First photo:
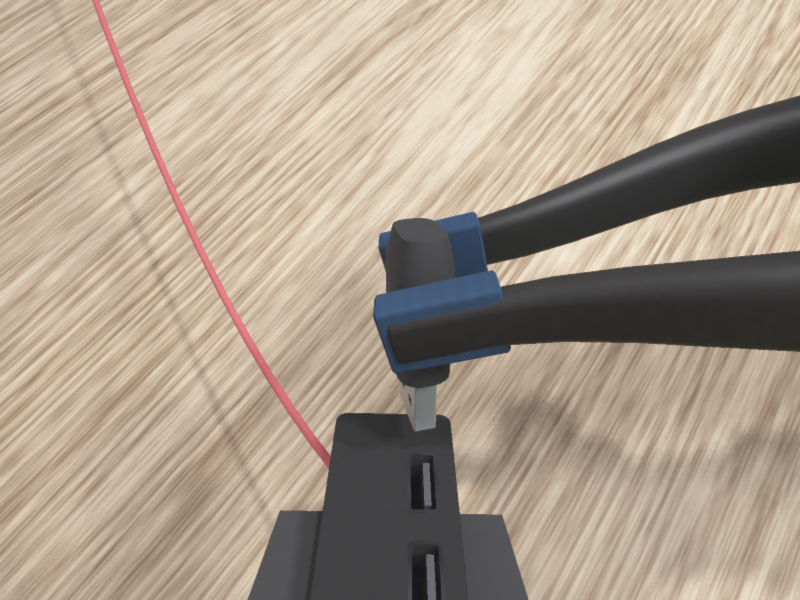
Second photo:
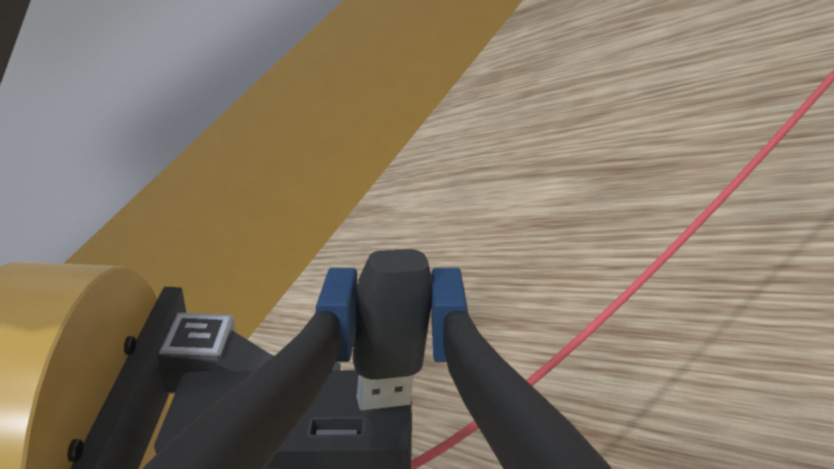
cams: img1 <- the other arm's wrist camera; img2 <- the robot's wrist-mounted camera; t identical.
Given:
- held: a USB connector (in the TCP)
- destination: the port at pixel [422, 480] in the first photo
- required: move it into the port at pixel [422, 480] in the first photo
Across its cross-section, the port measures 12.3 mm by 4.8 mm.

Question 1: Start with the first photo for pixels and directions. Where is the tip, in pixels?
[416, 410]
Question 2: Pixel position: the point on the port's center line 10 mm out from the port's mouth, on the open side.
[425, 449]
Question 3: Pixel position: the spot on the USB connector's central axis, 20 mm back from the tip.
[418, 330]
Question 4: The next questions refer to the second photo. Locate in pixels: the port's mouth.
[336, 426]
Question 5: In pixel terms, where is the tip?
[383, 400]
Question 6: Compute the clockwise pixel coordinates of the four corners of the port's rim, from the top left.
[312, 419], [363, 418], [361, 434], [309, 435]
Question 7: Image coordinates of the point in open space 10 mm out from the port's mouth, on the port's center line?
[332, 397]
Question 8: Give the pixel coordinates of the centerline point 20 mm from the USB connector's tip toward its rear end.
[390, 336]
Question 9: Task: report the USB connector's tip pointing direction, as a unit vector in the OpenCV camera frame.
[-0.10, 0.84, 0.53]
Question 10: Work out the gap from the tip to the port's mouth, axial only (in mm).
7.5
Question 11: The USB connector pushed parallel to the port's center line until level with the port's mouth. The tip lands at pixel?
[385, 422]
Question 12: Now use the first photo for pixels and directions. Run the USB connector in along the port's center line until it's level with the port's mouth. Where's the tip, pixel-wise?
[415, 434]
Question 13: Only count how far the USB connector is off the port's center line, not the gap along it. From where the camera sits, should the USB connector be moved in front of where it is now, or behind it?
in front
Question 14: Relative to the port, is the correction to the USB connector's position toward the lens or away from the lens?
Toward the lens
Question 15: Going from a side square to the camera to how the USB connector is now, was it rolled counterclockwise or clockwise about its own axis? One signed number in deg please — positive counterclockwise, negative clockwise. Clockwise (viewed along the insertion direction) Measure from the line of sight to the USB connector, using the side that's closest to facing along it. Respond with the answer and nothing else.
16.7
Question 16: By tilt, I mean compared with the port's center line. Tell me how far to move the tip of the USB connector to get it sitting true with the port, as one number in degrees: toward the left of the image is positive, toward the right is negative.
2.3°
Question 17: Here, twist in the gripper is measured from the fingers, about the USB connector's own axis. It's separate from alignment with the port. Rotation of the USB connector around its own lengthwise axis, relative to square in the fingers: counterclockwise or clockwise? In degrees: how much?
14.2° counterclockwise
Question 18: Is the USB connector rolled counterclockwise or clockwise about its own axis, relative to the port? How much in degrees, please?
14.7° counterclockwise
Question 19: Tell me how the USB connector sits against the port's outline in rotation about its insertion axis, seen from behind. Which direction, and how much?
Counterclockwise, 14.7 degrees
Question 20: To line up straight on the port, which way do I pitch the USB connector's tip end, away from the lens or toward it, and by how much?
Away from the lens, 7.0°
